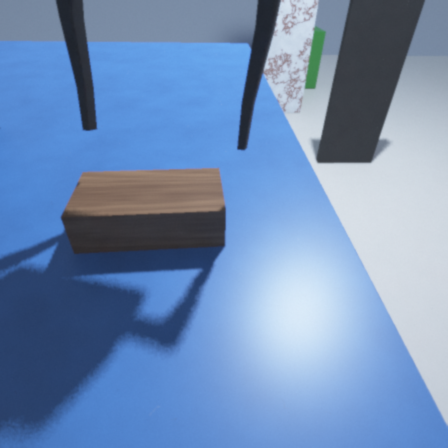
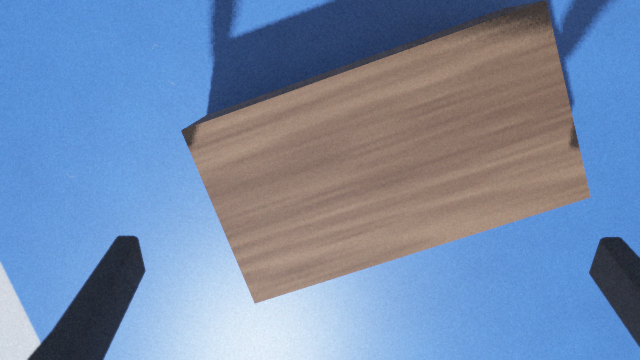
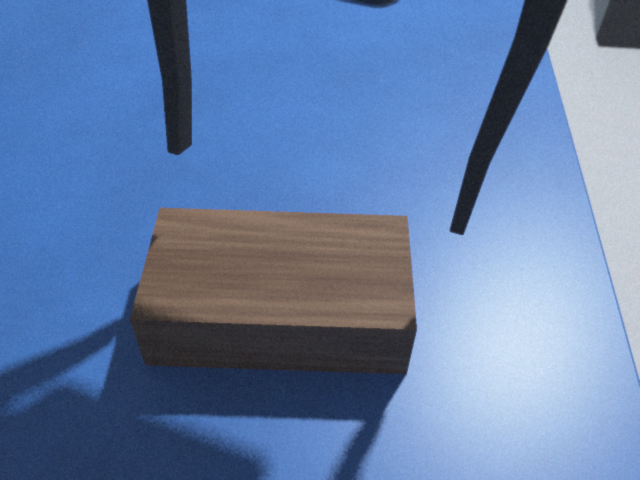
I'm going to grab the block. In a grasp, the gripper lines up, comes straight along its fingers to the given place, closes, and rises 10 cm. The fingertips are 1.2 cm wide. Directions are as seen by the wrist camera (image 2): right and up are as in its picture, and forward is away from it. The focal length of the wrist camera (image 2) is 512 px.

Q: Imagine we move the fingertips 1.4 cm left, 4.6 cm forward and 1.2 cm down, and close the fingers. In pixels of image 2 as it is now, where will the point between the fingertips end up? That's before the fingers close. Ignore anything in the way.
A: (313, 272)

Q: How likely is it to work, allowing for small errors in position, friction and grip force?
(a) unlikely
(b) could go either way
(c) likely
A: a
